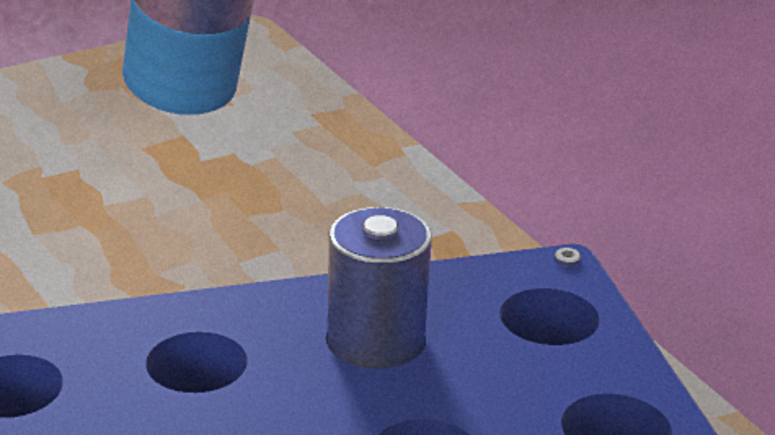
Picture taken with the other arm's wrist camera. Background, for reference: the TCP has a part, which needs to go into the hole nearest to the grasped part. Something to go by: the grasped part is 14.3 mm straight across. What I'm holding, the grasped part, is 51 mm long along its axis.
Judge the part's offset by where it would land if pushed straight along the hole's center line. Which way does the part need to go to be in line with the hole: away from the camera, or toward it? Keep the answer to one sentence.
It needs to go away from the camera.
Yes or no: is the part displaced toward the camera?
Yes
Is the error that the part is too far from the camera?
No
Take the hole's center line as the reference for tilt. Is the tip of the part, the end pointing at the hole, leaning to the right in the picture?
No
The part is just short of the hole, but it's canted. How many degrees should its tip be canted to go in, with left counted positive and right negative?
-10°
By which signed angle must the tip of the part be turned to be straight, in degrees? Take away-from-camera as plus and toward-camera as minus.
-11°
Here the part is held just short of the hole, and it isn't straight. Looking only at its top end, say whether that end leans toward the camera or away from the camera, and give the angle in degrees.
Toward the camera, 11°
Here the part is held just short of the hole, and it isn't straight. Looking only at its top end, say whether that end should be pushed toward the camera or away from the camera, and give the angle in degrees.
Away from the camera, 11°
